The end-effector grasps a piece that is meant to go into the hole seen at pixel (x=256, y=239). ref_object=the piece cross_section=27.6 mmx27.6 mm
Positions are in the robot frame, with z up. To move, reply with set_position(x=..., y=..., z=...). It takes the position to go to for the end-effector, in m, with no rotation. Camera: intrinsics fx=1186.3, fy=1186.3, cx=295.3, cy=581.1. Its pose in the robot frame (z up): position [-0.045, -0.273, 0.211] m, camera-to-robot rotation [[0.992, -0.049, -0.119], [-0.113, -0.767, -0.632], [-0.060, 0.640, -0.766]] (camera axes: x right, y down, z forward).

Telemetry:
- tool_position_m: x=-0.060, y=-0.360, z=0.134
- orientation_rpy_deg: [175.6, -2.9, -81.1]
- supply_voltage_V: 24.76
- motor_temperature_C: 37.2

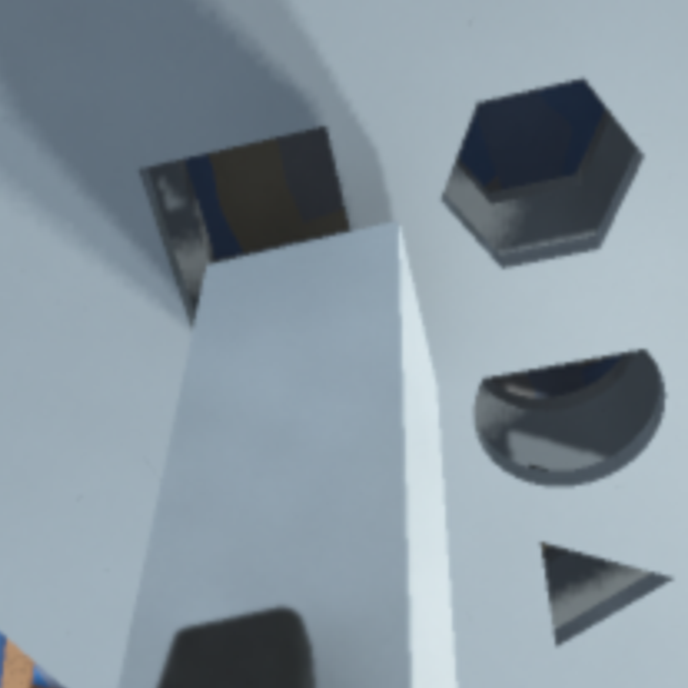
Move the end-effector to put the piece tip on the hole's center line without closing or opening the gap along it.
set_position(x=-0.070, y=-0.350, z=0.134)

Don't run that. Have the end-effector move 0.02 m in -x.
set_position(x=-0.080, y=-0.360, z=0.134)
